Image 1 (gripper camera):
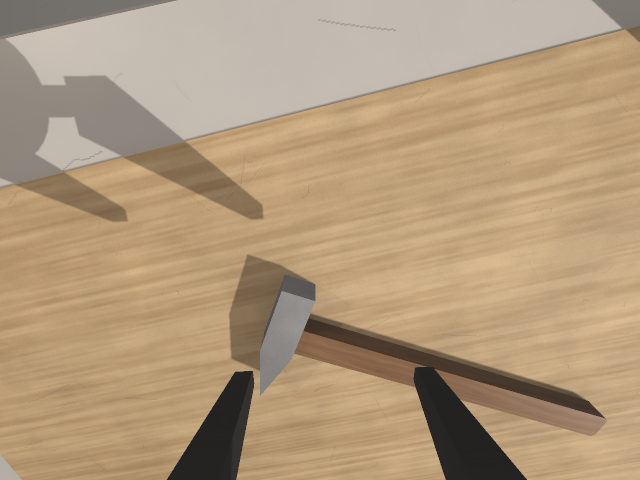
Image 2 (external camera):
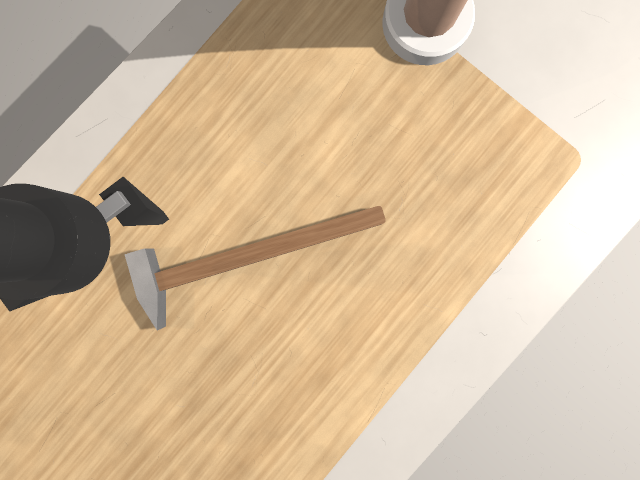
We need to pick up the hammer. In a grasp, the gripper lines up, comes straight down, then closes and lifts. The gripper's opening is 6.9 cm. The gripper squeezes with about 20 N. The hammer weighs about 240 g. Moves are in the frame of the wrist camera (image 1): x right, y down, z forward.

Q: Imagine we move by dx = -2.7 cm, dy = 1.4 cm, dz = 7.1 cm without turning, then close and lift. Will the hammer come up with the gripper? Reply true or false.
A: false

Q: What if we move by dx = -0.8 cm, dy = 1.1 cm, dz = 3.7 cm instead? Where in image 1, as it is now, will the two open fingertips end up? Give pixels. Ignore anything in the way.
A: (252, 368) and (378, 365)
